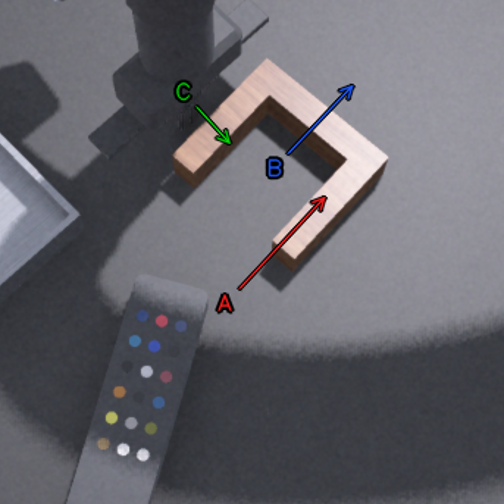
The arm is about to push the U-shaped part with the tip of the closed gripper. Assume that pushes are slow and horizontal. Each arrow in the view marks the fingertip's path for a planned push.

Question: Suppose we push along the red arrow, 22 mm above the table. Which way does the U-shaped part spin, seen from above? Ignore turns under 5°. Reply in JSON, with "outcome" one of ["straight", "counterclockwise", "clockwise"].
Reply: {"outcome": "counterclockwise"}
